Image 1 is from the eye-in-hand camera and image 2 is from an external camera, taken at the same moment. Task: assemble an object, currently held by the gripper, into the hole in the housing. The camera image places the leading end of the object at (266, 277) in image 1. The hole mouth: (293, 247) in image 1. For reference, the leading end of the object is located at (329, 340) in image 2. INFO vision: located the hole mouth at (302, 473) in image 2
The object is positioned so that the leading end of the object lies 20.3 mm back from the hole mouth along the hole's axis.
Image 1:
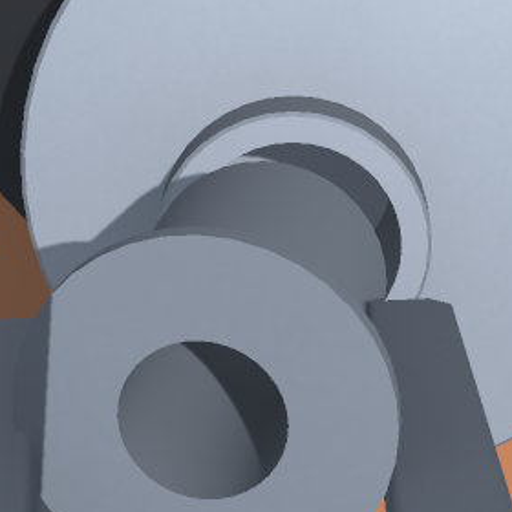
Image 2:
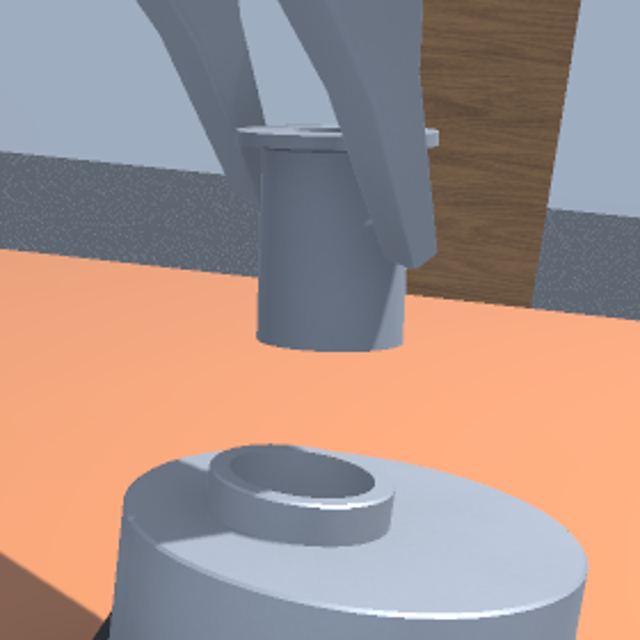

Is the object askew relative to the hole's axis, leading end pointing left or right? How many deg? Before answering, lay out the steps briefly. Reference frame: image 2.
Leading end at (329, 340)
30 mm back along its center line: (336, 141)
If it were straight, that would be at (355, 144)
The difference has a component of 19.1 px left
At about 6.87 px/mm, that's 19.1 / 6.87 = 2.8 mm
Its tail end leans asin(2.8 / 30) = 5° that way, so its leading end points right
So: Right, 5°

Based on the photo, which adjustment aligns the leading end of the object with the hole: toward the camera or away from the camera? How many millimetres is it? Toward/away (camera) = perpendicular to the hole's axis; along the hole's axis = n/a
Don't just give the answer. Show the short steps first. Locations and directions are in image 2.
Image 2: leading end at (329, 340), hole at (302, 473)
Image 1: leading end at (266, 277), hole at (293, 247)
Let g be the gap along the axis, d the offset away from image 2's camera, and s the offset to the right in image 2
s ≈ 1.4 mm
In image 2 it looks 20.6 mm out along the axis: 0.95 g + 0.31 d = 20.6
In image 1 it looks -2.3 mm across the axis (right is positive): -0.74 d + 0.67 s = -2.3
Solving: g = 20.3 mm, d = 4.4 mm
So: Toward, 4.4 mm

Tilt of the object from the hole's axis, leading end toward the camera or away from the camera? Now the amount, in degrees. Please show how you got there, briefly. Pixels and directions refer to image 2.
If it were straight, the object would be seen about 76° from end-on
It's seen about 81° from end-on
Its tail end leans 81 - 76 = 5° away from the camera, so its leading end points toward the camera
So: Toward, 5°
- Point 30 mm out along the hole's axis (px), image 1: (289, 359)
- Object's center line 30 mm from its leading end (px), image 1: (206, 412)
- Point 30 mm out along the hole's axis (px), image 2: (327, 283)
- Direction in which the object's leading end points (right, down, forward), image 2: [0.00, 0.98, 0.19]
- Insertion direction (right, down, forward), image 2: [-0.07, 0.95, 0.29]
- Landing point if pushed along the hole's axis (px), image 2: (312, 465)
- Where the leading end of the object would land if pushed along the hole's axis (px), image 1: (271, 209)

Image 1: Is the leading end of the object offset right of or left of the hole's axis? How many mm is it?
Left, 2.4 mm
